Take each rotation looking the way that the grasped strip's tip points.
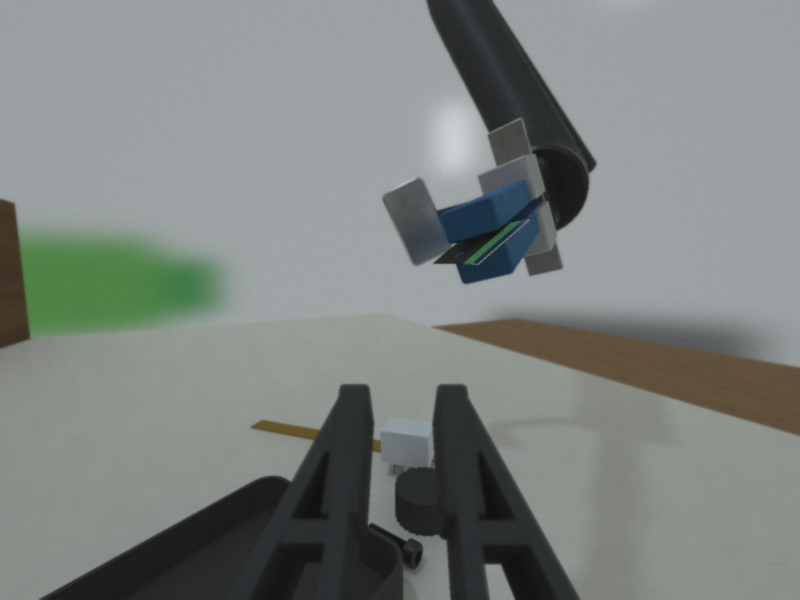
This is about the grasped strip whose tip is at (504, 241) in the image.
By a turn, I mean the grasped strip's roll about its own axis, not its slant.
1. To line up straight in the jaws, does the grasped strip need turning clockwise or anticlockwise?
Anticlockwise
